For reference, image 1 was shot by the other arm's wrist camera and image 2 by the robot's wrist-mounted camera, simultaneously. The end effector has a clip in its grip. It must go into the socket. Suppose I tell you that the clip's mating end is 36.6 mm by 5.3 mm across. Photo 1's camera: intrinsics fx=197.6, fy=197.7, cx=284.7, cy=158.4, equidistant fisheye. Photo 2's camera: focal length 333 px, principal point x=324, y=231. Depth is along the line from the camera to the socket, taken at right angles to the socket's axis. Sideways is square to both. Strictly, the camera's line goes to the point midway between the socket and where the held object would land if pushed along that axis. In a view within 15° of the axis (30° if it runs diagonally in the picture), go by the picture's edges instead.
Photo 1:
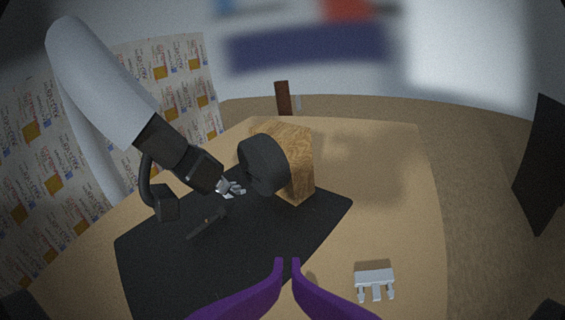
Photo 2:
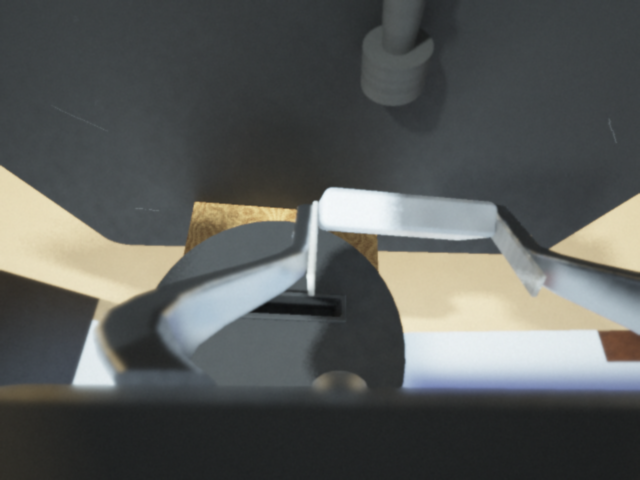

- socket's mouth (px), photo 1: x=253, y=176
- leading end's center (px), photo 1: x=240, y=187
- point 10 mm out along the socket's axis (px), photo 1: x=247, y=179
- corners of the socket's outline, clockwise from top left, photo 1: x=245, y=170, x=260, y=179, x=261, y=183, x=246, y=173
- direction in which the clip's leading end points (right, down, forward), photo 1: [0.74, -0.07, 0.67]
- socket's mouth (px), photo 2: x=283, y=304
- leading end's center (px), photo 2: x=375, y=225
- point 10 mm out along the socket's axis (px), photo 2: x=284, y=297
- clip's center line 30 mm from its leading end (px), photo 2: x=408, y=214
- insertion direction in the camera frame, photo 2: [-0.12, 0.42, 0.90]
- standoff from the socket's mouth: 12.1 mm
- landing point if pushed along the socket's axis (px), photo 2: x=366, y=240
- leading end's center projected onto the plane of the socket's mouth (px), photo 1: x=246, y=183
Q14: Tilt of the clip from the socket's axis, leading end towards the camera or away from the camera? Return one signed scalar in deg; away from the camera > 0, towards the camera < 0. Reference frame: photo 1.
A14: 12
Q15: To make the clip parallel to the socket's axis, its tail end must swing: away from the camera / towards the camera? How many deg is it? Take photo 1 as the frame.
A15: away, 12 degrees
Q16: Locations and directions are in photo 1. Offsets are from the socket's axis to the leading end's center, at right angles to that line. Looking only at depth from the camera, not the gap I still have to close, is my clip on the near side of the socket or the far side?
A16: It's on the far side.
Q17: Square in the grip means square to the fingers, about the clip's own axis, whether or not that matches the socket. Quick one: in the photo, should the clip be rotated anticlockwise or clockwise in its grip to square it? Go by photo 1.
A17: It should be rotated anticlockwise in its grip.
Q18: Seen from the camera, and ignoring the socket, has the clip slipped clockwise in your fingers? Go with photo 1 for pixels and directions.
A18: Yes
